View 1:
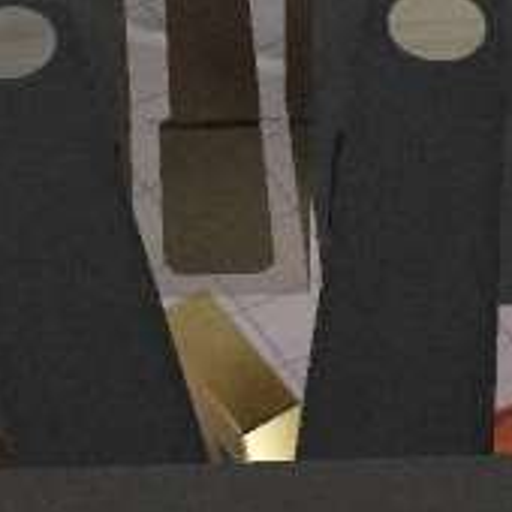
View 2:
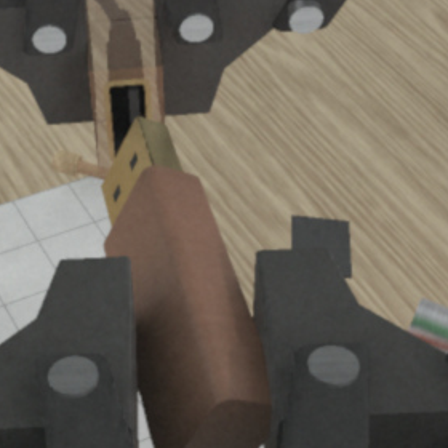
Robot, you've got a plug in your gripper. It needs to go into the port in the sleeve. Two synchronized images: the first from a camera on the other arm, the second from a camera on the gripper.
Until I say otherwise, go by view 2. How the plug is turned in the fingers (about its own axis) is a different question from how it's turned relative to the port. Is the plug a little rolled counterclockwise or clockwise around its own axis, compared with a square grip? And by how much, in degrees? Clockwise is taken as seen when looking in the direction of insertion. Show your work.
Across its tip, its midline runs from (117, 151) to (147, 160)
Square in the fingers, that would run from (116, 158) to (149, 153)
So it's rolled about 28° clockwise
Final answer: Clockwise, 28°
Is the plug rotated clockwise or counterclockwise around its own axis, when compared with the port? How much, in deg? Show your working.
Across its tip, its midline runs from (117, 151) to (147, 160)
Matched to the port, that would run from (116, 158) to (149, 153)
So it's rolled about 28° clockwise
Final answer: Clockwise, 28°
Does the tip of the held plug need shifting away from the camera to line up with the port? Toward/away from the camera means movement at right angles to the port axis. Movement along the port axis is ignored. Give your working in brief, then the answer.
View 2: tip at (132, 155), port at (129, 122)
View 1: tip at (221, 356), port at (214, 189)
Let g be the gap along the axis, d the offset away from view 2's camera, and s the offset to the right in view 2
s ≈ 0.1 mm
In view 2 it looks 4.4 mm out along the axis: 0.57 g + 0.82 d = 4.4
In view 1 it looks 10.6 mm out along the axis: 0.72 g - 0.69 d - 0.02 s = 10.6
Solving: g = 11.9 mm, d = -2.9 mm
Final answer: Yes
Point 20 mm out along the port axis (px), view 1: (220, 404)
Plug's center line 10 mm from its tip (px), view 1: (244, 455)
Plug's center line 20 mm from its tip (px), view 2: (163, 254)
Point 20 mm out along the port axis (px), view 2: (136, 212)
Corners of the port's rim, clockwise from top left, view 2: (108, 86), (144, 83), (148, 156), (114, 159)
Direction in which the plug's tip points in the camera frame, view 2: [-0.18, -0.70, 0.69]
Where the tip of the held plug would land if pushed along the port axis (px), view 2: (128, 105)
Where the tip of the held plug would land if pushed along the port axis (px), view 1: (218, 223)
